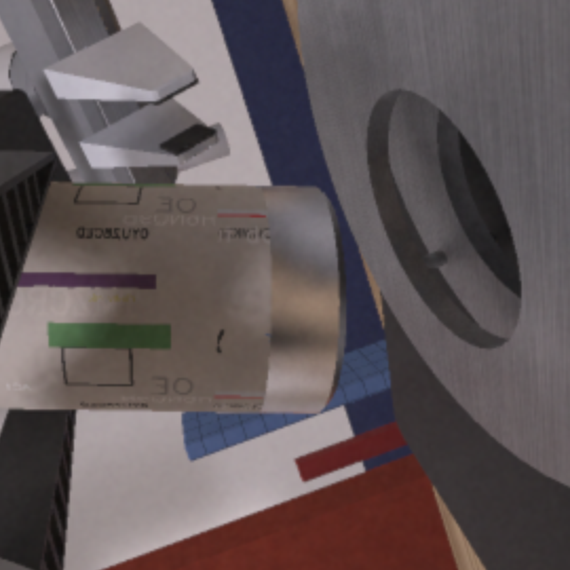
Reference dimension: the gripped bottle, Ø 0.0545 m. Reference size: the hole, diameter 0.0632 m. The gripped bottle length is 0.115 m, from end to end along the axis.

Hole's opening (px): (429, 219)
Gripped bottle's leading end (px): (319, 297)
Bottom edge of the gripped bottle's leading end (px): (321, 403)
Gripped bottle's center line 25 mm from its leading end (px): (217, 295)
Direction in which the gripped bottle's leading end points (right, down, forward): [1.00, 0.02, 0.00]
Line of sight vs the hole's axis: 67.2°
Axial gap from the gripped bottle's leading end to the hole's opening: 29.3 mm
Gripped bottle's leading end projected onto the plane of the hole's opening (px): (430, 257)

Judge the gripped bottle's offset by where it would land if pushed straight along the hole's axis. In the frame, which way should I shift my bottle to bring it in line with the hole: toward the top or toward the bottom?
top

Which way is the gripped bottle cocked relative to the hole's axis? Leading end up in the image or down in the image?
Down

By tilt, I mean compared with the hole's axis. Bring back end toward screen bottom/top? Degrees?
Toward screen bottom, 20.6°

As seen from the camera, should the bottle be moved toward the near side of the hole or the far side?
near

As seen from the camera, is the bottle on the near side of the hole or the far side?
far
